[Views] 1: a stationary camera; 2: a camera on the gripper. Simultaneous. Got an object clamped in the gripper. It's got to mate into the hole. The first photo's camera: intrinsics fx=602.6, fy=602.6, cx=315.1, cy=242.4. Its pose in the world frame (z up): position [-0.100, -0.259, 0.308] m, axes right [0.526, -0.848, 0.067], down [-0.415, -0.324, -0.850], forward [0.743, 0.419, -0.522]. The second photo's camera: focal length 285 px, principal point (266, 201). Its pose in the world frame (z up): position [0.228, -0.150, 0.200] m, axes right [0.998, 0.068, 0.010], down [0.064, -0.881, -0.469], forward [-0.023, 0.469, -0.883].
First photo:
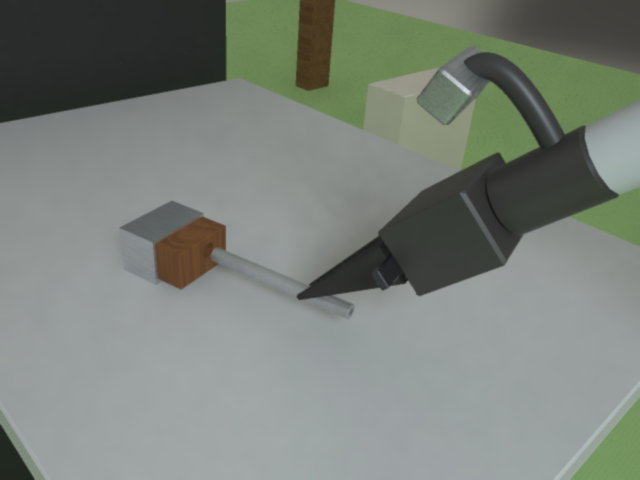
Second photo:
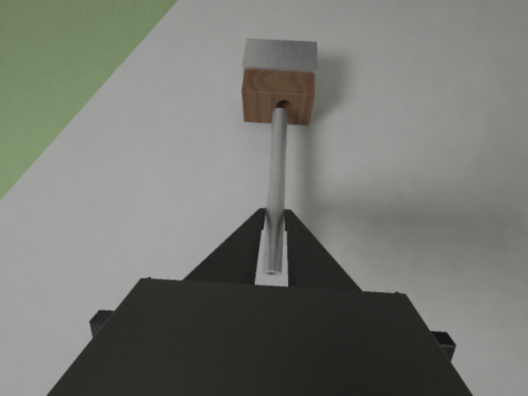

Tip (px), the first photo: (215, 254)
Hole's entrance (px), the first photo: (209, 250)
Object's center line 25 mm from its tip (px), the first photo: (239, 264)
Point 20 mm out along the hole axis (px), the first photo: (227, 258)
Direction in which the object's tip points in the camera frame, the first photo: [-0.85, -0.32, 0.41]
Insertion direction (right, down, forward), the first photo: [-0.85, -0.32, 0.42]
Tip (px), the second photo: (280, 113)
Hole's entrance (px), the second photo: (284, 106)
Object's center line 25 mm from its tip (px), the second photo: (278, 137)
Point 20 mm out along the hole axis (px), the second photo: (283, 124)
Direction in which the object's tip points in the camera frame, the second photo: [0.06, -0.88, 0.47]
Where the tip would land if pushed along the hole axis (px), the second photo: (280, 105)
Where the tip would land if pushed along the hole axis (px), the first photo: (206, 250)

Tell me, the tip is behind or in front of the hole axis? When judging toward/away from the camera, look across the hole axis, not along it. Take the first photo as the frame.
In front

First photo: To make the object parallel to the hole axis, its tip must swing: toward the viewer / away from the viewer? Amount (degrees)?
0.5° away
